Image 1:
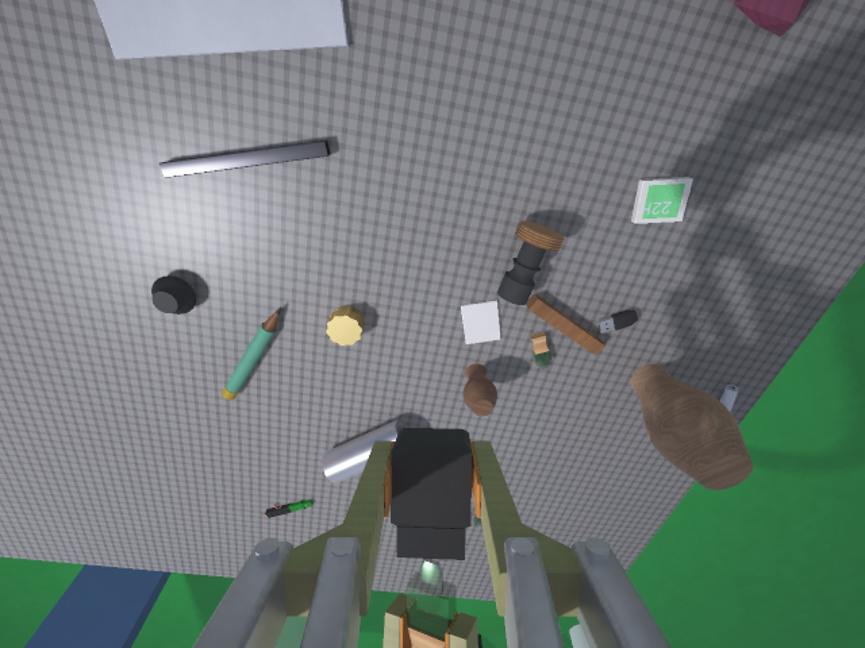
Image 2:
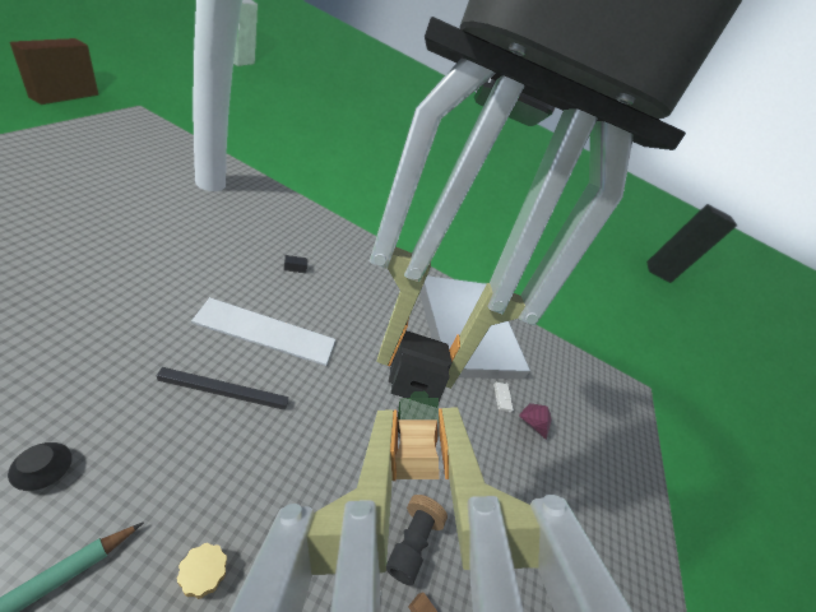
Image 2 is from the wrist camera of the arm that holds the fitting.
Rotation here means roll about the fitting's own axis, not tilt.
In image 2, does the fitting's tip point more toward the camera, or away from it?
Away
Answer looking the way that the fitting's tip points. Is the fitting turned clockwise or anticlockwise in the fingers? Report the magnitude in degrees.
0 deg
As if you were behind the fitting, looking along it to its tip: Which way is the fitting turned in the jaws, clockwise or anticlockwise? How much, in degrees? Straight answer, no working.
0 deg
